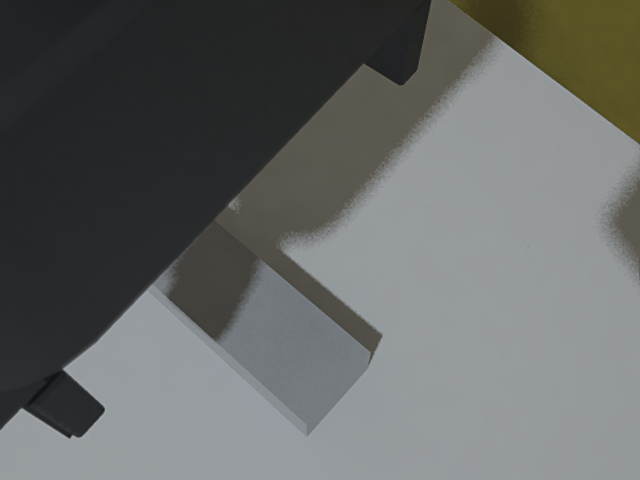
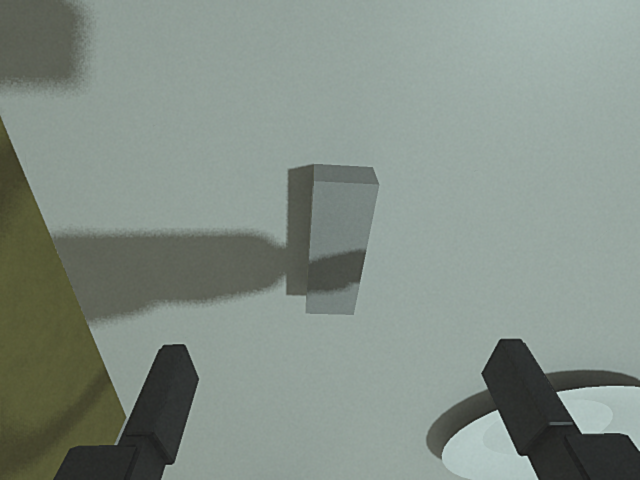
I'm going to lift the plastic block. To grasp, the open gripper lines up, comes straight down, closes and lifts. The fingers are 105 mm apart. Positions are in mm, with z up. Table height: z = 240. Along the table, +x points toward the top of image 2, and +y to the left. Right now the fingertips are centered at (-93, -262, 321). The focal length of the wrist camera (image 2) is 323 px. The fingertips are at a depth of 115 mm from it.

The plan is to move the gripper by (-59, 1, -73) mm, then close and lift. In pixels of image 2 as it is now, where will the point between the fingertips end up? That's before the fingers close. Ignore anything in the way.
(328, 312)

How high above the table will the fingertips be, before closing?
8 mm

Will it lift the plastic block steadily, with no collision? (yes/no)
no

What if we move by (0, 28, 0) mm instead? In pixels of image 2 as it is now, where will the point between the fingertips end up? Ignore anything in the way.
(264, 361)

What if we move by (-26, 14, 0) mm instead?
(304, 397)

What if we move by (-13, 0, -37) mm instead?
(335, 306)

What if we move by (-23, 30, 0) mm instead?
(264, 393)

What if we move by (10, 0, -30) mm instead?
(337, 280)
